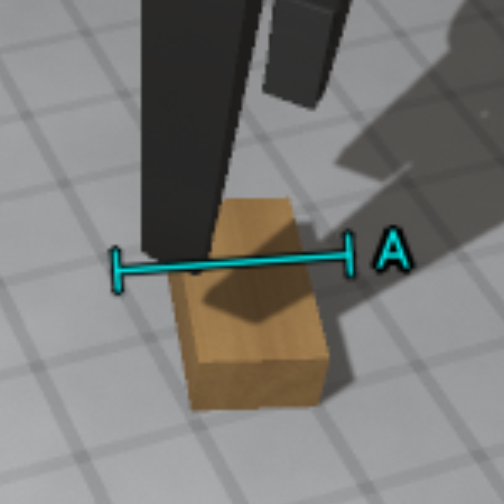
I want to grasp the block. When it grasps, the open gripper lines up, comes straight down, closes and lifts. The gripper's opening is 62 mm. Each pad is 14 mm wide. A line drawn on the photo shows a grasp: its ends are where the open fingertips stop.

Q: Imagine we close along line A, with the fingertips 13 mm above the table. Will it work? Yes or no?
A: Yes
